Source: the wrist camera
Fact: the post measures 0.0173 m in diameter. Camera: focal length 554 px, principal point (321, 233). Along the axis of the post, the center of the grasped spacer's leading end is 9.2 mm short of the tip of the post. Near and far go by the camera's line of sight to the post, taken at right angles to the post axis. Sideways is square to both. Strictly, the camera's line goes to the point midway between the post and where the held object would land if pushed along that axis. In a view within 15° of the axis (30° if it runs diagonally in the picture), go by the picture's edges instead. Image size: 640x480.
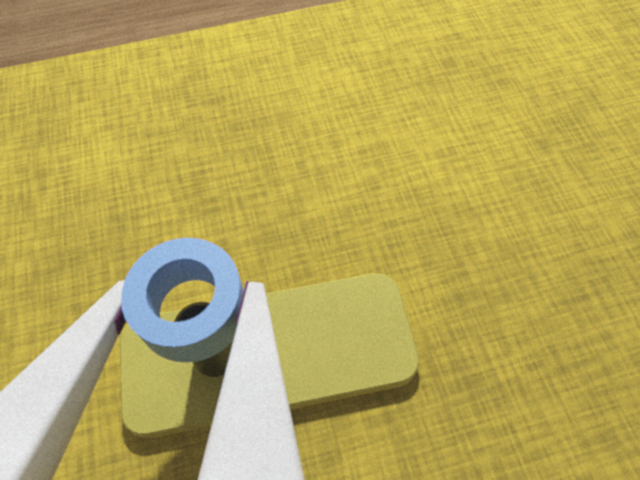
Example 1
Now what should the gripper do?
It's lined up and straight, so guide it straight on.
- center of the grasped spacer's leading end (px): (192, 309)
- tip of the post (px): (197, 323)
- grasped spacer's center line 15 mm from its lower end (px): (181, 290)
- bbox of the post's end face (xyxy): [177, 304, 217, 342]
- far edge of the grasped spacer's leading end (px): (168, 268)
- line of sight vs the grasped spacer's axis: 26 degrees
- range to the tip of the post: 19.0 cm
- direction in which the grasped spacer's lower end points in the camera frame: [0.01, 0.50, 0.87]
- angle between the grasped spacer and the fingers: 61 degrees
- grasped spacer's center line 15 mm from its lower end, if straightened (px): (181, 290)
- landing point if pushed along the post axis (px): (198, 319)
